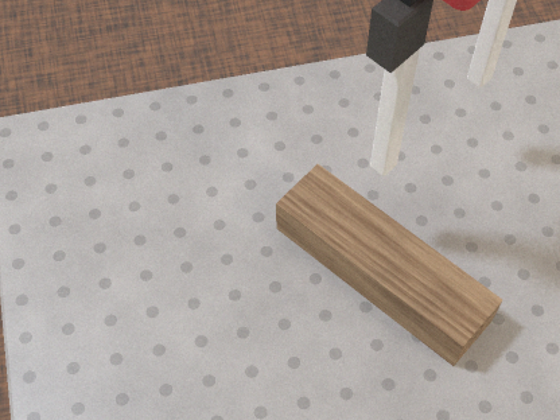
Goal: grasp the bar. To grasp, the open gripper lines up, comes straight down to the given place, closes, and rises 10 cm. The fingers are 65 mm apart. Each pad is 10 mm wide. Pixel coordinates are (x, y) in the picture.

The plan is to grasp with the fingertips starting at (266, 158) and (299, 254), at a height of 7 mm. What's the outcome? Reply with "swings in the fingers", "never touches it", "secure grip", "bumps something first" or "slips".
slips
